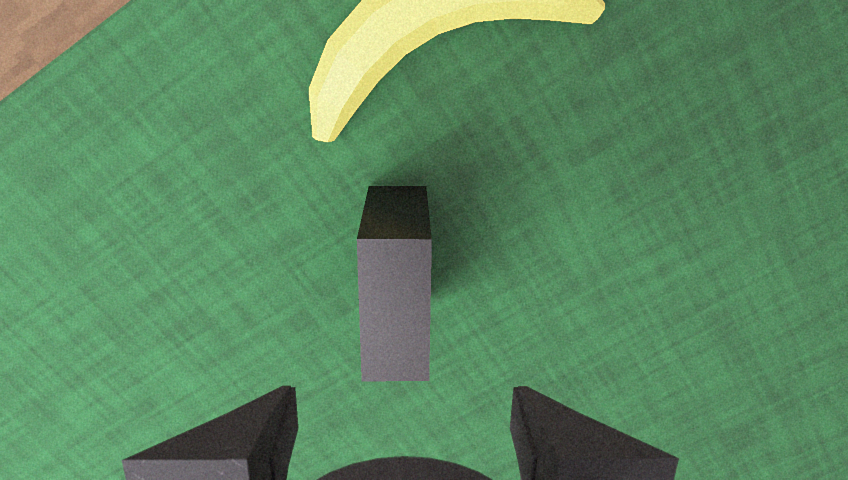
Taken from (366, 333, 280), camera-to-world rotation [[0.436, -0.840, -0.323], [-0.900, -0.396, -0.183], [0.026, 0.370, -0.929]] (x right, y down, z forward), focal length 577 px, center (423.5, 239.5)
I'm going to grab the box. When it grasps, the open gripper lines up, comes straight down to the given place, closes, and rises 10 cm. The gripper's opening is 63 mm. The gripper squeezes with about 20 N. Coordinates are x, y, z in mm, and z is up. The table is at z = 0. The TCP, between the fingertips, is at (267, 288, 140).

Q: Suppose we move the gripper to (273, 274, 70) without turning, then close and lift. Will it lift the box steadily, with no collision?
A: No.

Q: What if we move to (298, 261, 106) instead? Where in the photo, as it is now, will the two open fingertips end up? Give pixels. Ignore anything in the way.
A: (421, 301) and (605, 301)
